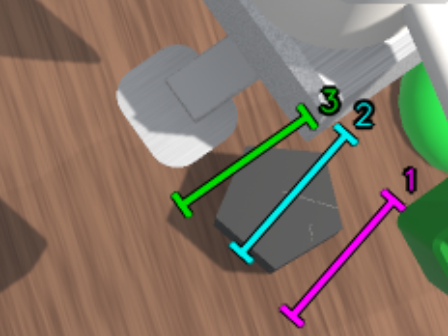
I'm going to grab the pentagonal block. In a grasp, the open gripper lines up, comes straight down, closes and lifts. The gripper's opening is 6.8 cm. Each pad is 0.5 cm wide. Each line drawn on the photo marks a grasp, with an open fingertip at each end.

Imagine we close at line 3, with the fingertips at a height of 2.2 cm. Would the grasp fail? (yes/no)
yes
